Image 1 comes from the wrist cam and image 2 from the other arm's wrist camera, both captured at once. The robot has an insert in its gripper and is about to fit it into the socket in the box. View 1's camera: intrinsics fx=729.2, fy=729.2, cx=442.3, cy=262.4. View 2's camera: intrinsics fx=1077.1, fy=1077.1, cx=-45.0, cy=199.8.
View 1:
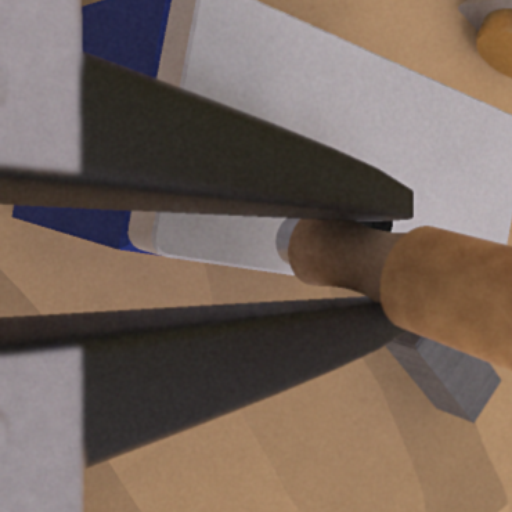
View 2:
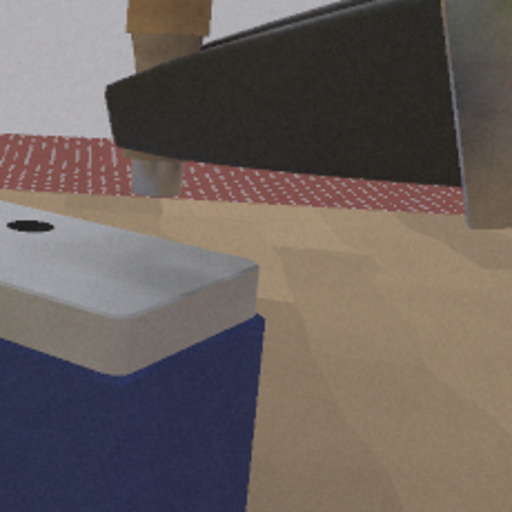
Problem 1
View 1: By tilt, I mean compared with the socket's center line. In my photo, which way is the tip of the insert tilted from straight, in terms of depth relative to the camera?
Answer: Toward the camera
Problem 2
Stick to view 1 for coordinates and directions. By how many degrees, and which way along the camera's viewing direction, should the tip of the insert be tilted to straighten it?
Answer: 3° away from the camera
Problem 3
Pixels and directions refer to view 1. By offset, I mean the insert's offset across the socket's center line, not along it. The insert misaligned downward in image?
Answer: Yes
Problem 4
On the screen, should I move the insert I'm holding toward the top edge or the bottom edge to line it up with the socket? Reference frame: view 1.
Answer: top
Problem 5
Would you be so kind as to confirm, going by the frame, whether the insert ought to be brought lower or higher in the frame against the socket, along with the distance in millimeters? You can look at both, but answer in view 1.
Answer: Higher, 4.6 mm
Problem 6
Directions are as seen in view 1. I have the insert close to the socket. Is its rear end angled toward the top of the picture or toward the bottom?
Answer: Bottom
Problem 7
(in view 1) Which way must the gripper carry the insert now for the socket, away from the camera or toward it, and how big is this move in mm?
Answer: Away from the camera, 21.7 mm.
